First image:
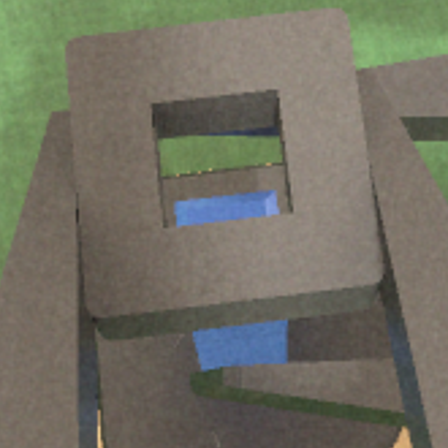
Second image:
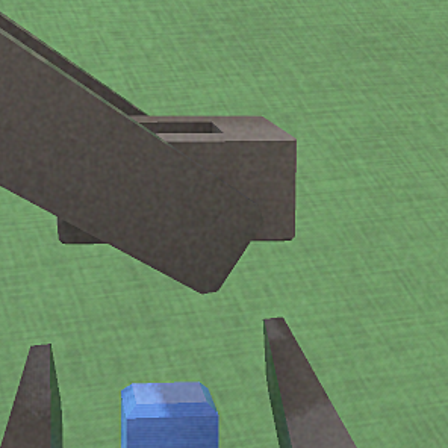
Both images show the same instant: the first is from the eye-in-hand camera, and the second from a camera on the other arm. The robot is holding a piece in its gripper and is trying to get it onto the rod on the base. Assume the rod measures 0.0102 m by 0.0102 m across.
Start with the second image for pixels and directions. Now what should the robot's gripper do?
It's lined up and straight, so push it straight on.
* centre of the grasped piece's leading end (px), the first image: (224, 190)
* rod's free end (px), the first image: (230, 242)
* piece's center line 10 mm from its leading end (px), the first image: (221, 158)
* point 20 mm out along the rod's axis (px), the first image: (224, 188)
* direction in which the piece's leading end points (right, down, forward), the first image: [-0.01, 0.36, 0.93]
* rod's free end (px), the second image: (168, 392)
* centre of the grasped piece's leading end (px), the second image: (168, 221)
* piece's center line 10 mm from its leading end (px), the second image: (168, 131)
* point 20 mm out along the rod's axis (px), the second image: (168, 218)
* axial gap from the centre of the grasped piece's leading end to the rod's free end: 19.6 mm
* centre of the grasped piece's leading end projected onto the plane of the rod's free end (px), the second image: (167, 392)
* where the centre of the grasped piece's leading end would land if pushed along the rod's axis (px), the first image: (230, 243)
